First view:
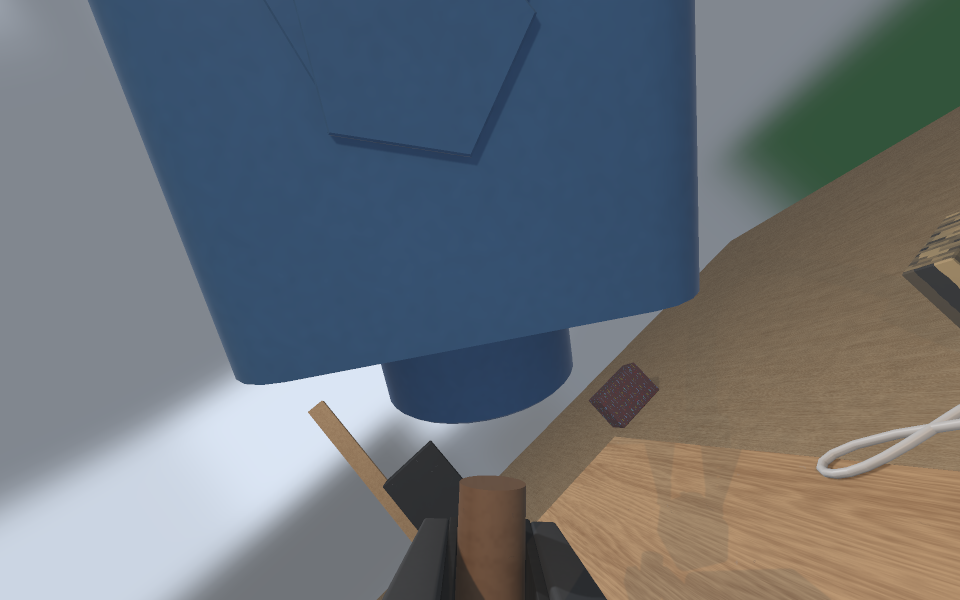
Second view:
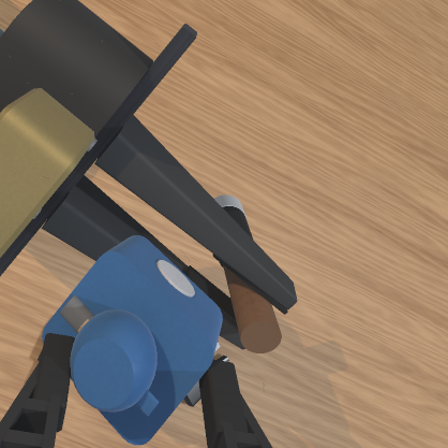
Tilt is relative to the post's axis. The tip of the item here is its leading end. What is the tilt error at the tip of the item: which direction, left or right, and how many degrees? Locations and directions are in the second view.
Right, 9°
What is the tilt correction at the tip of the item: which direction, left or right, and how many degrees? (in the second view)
Left, 9°
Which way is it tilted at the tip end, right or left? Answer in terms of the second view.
right
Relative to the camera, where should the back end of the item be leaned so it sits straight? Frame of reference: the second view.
Away from the camera
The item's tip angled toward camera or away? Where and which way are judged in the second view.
away
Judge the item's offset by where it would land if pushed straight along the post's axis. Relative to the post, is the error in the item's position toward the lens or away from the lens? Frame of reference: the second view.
Toward the lens
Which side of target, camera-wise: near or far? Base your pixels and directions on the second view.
Near.
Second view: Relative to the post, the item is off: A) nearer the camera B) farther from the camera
A
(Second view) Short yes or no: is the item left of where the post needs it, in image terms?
Yes
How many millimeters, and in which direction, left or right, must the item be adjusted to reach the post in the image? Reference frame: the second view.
31.2 mm, right
